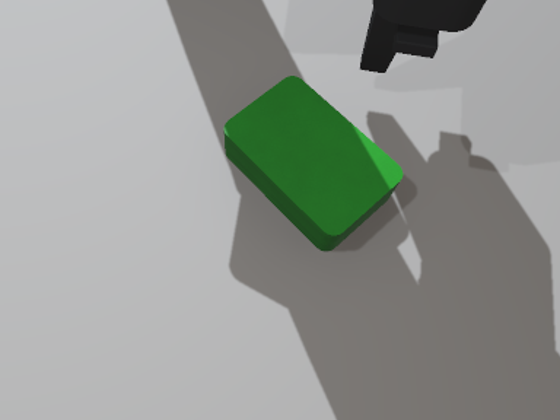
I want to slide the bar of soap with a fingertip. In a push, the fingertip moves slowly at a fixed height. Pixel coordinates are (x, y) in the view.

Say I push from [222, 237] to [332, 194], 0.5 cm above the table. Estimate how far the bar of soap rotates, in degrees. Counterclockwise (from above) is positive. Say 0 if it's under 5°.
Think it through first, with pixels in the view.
In the view, it goes mostly right.
The center of mass is at [308, 161]. Projected to the push's height, it's at [307, 167].
The push's line passes below the center of mass.
Pushing right, below the center of mass, turns it counterclockwise.
Answer: 36
